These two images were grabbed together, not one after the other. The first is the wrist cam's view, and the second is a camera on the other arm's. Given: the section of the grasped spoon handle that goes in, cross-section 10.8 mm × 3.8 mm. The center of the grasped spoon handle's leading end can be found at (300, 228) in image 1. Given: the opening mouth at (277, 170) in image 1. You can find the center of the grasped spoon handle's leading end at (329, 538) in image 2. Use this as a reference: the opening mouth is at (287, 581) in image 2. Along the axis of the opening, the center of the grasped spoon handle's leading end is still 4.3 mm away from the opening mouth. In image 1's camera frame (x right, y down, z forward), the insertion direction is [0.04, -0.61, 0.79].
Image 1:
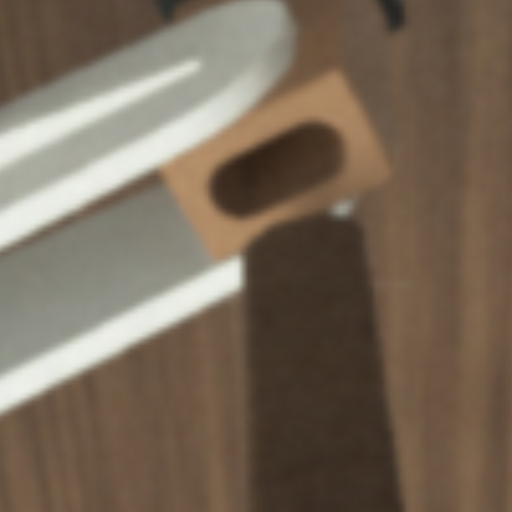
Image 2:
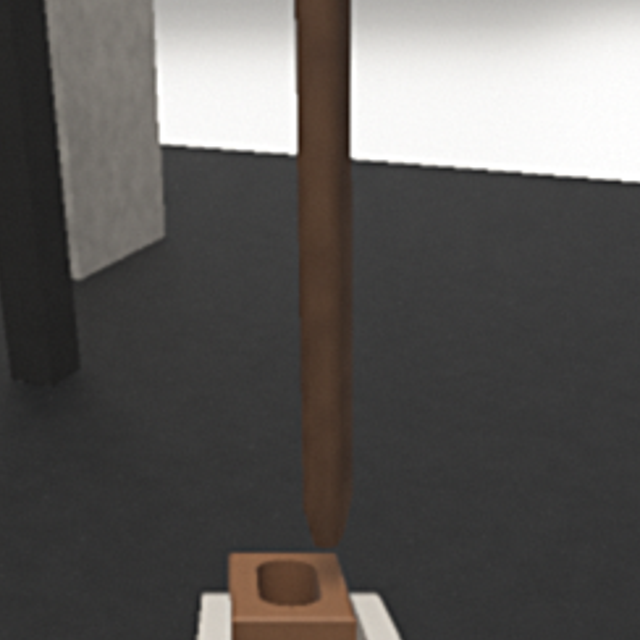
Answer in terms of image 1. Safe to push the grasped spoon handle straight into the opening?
Not yet. Tilt the grasped spoon handle's rear end 3° away from the camera, pivoting on its leading end. Twist it 14° counterclockwise, as seen from its rear end. Shift the grasped spoon handle 2 mm left and 3 mm toward the camera. Then push it straight in.

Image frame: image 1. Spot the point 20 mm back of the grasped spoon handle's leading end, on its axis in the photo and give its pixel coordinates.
(309, 332)

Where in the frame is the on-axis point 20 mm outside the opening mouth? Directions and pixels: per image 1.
(274, 281)

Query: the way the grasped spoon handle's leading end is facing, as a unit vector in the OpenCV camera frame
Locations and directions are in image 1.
[0.01, -0.56, 0.83]

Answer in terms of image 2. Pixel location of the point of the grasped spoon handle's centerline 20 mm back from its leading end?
(327, 326)

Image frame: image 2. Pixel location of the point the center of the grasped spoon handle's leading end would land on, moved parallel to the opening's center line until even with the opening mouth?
(328, 580)

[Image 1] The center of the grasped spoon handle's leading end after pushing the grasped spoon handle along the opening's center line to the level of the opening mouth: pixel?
(300, 206)
